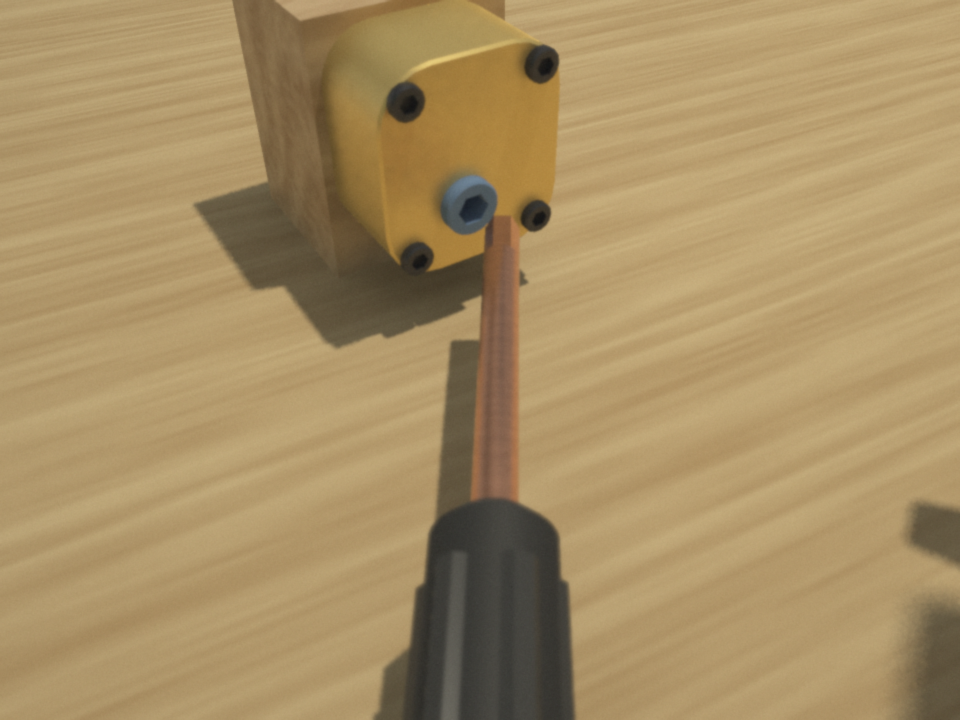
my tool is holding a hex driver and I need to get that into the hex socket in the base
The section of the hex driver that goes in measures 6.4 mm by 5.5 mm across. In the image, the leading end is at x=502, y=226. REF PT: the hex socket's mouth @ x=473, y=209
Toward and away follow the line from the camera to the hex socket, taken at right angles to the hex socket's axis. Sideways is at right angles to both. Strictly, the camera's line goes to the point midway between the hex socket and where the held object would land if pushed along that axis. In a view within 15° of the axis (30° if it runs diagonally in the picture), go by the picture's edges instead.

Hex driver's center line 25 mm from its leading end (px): x=499, y=313
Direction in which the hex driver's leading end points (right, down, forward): [0.03, -0.69, 0.73]
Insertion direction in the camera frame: [-0.53, -0.57, 0.63]
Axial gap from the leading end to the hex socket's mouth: 9.0 mm
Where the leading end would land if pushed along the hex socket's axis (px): x=477, y=204
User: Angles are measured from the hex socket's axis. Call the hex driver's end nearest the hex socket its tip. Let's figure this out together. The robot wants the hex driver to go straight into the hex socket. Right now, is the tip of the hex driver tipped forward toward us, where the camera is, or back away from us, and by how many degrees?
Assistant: Back away from us, 22 degrees.
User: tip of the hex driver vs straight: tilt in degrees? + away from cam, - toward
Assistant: +22°
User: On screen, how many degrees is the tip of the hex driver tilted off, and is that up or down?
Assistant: 26°, up
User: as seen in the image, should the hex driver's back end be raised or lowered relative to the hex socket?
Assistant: it should be raised.
